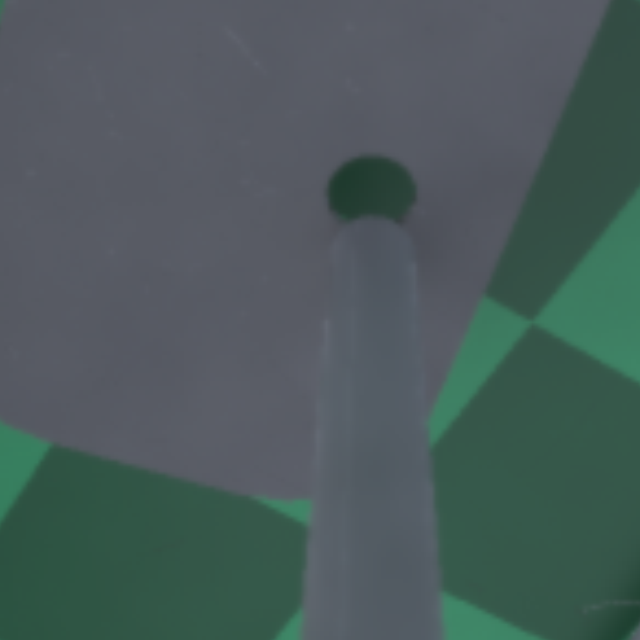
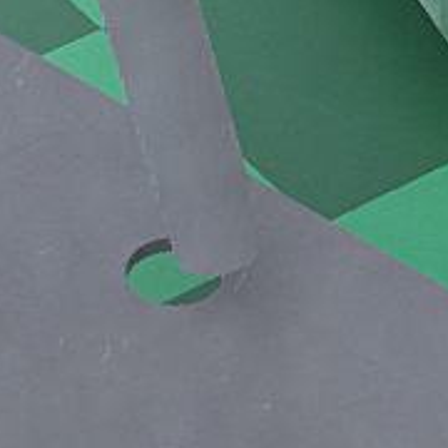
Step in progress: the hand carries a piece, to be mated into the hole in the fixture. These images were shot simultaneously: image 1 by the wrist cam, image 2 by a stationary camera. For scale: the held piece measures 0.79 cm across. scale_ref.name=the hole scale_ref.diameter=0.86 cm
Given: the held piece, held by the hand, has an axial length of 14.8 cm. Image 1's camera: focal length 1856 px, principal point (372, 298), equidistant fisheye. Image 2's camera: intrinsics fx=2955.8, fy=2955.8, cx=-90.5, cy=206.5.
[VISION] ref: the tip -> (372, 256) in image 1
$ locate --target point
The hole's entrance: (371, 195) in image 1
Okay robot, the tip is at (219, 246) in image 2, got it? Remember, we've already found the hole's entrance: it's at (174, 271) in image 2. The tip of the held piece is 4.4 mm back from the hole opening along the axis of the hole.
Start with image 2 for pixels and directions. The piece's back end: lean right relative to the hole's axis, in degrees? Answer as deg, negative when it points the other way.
-13.3

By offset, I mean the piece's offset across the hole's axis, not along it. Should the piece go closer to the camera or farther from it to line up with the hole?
Farther

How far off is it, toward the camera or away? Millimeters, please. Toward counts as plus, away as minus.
+1.5 mm

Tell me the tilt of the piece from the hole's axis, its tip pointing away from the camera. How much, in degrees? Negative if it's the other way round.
-4.4

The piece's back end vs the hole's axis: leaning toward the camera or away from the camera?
away
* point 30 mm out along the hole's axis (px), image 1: (376, 369)
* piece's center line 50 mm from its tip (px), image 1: (372, 456)
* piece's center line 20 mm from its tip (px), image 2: (165, 60)
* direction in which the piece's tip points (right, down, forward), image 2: [0.28, 0.77, 0.58]
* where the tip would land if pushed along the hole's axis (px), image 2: (218, 283)
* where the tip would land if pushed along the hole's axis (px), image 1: (371, 233)

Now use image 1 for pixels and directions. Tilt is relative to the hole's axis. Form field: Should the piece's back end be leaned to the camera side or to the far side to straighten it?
The back end should be leaned 14.0° to the far side.
